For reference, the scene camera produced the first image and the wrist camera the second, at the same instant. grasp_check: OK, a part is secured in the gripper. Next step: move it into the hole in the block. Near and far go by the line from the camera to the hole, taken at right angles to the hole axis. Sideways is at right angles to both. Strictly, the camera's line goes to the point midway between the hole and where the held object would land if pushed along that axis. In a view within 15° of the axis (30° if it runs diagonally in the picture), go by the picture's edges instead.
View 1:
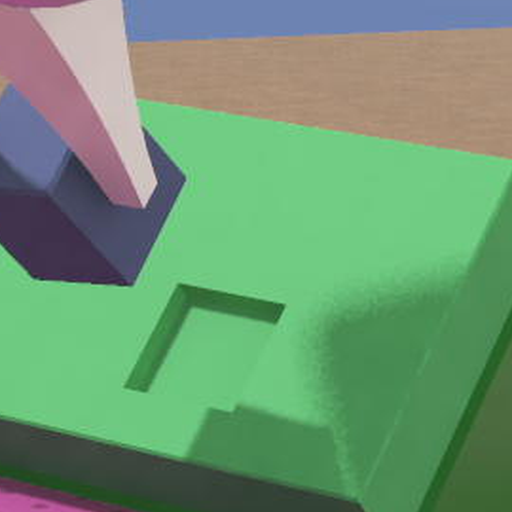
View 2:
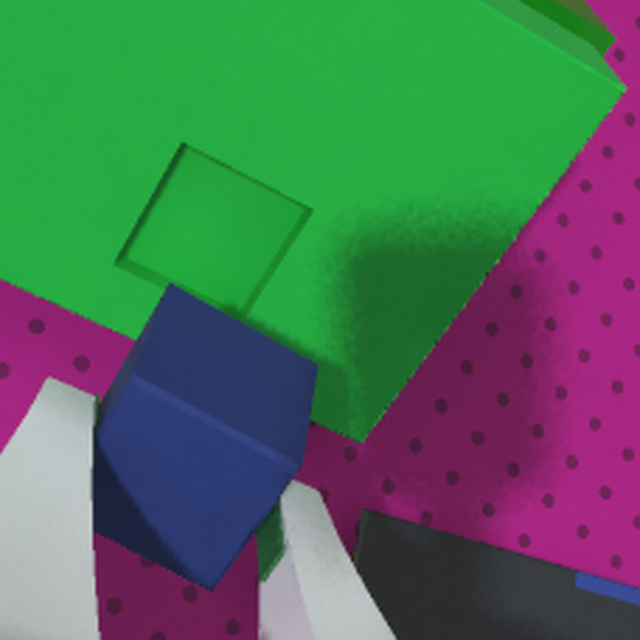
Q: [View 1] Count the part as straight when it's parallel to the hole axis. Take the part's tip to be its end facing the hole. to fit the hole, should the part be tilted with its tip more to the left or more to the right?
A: left
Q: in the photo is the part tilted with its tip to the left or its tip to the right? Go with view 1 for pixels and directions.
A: right
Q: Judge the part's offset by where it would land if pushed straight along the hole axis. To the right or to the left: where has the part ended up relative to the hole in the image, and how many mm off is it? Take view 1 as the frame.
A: To the left, 2.5 mm
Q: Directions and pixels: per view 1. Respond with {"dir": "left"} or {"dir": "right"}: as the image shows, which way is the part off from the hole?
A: {"dir": "left"}
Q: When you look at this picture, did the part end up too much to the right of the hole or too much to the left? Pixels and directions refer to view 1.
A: left
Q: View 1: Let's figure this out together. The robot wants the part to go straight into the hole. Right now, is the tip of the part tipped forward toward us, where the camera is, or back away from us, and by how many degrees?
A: Forward toward us, 7 degrees.
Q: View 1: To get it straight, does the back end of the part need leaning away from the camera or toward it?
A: Toward the camera
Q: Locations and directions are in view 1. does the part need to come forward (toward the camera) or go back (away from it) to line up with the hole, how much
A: back, 1.6 mm
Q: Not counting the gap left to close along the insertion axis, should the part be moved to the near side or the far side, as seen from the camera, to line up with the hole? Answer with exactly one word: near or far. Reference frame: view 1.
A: far
